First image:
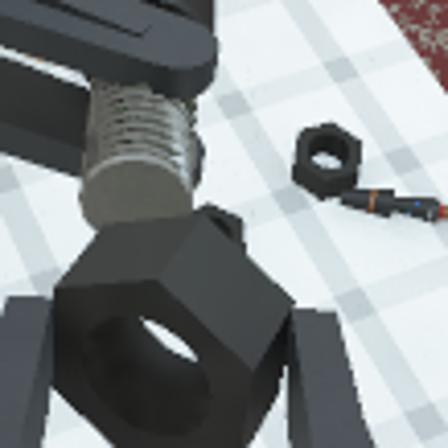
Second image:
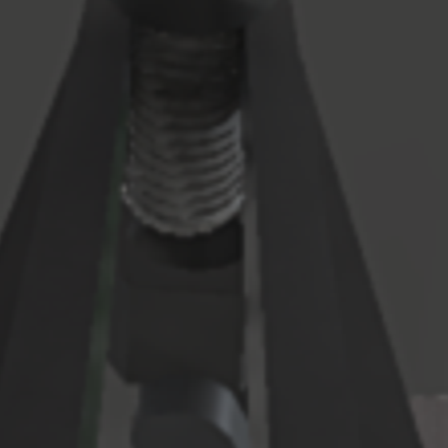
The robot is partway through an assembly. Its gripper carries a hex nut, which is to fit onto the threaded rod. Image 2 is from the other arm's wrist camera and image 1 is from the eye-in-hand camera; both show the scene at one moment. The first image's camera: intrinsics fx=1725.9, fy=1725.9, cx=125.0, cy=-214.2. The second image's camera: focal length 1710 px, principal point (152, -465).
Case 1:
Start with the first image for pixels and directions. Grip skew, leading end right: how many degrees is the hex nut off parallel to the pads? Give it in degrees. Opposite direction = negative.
23

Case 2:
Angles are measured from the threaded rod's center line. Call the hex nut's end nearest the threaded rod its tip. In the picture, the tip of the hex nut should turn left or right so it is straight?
left

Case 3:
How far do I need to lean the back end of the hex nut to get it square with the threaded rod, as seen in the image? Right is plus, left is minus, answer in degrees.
23°
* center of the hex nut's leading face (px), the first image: (192, 306)
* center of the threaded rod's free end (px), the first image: (135, 204)
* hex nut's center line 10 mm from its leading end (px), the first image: (146, 375)
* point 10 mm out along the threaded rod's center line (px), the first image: (131, 270)
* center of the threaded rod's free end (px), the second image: (183, 183)
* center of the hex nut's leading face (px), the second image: (190, 235)
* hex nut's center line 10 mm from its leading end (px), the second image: (184, 328)
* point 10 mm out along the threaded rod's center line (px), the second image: (181, 252)
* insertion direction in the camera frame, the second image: [0.01, -0.86, -0.51]
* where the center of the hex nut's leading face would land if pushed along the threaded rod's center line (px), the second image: (194, 133)
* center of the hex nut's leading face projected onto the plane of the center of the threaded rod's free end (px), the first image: (194, 203)

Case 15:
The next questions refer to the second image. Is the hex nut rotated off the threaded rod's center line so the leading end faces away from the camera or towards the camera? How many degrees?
away, 23°

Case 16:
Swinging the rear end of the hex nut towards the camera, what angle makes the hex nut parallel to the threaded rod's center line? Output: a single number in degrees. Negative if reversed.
-23

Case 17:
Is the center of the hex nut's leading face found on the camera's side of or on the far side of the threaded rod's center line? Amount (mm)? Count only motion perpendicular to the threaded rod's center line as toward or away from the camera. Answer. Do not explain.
far side, 5.8 mm
